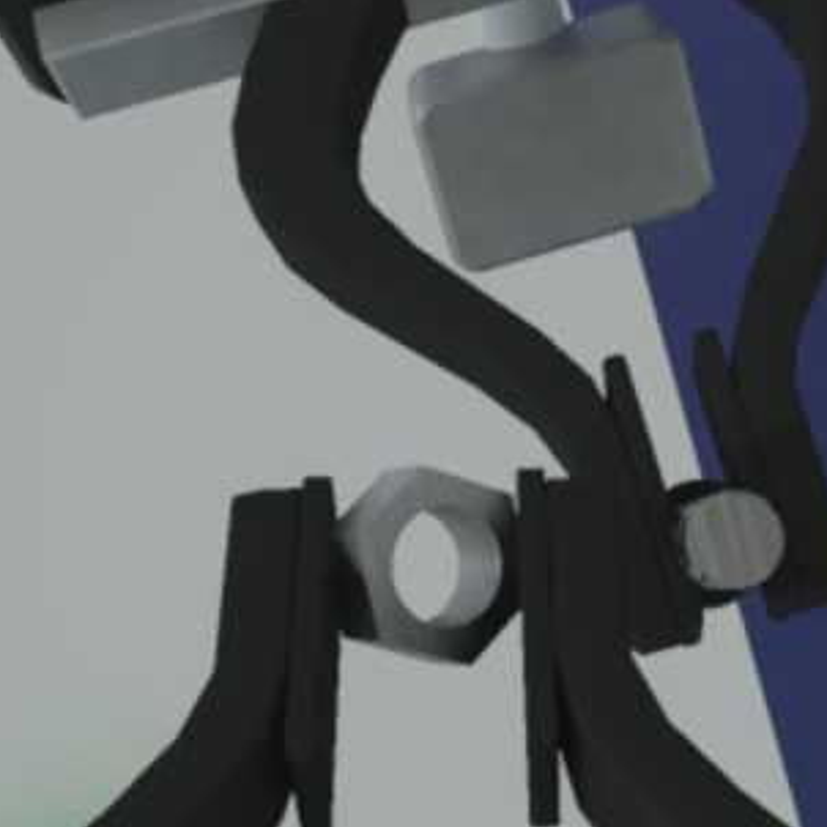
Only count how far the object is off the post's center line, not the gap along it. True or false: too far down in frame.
True

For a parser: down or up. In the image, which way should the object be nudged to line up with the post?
up

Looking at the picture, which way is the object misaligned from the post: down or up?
Down

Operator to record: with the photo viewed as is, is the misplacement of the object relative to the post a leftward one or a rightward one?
Leftward

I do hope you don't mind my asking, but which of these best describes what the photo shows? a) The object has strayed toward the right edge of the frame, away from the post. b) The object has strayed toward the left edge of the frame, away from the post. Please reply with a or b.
b

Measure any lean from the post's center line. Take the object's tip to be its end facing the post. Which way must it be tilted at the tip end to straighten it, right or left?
right

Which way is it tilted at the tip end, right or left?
left

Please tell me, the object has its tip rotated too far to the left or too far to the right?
Too far to the left.
